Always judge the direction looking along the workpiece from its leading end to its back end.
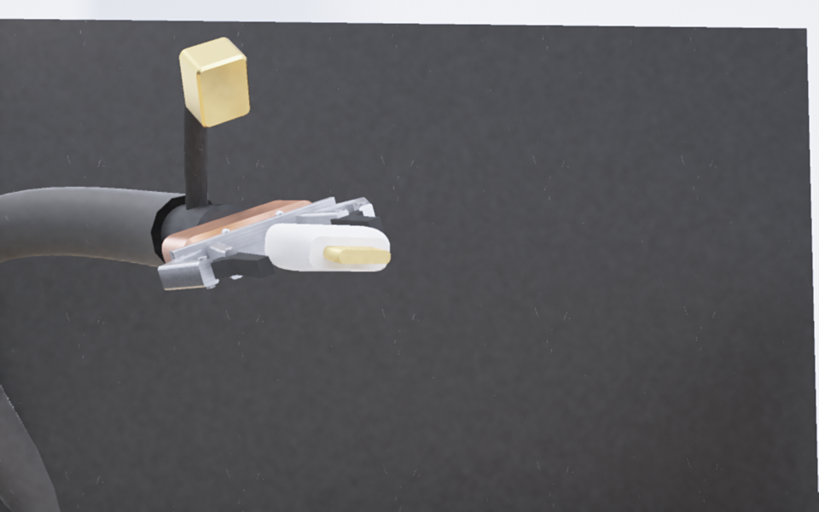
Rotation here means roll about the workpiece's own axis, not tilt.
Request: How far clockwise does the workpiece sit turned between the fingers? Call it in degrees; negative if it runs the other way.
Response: +19.3
